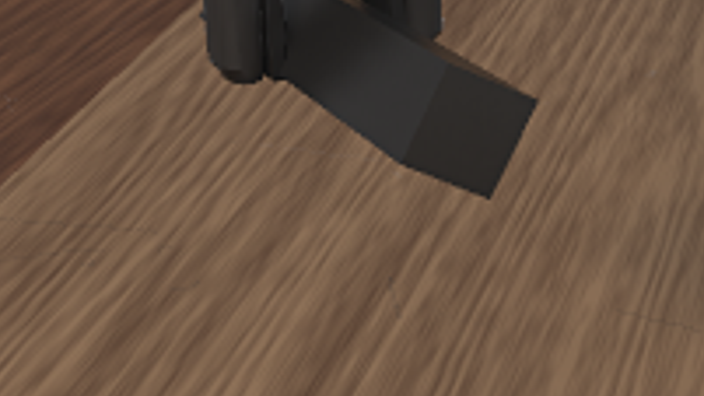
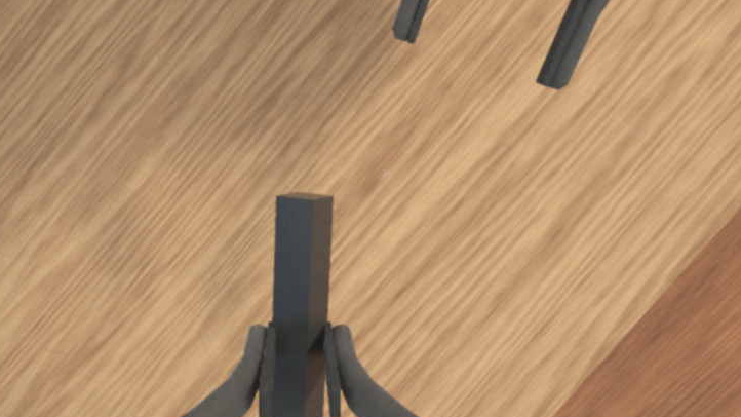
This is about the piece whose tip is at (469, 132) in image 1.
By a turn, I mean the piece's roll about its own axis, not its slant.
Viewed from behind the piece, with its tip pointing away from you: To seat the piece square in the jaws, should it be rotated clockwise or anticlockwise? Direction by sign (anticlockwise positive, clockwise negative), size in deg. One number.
-30

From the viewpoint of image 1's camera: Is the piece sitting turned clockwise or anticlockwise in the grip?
clockwise

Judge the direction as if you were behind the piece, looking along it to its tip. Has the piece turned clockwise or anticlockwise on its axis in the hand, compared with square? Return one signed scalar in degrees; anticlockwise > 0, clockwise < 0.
30
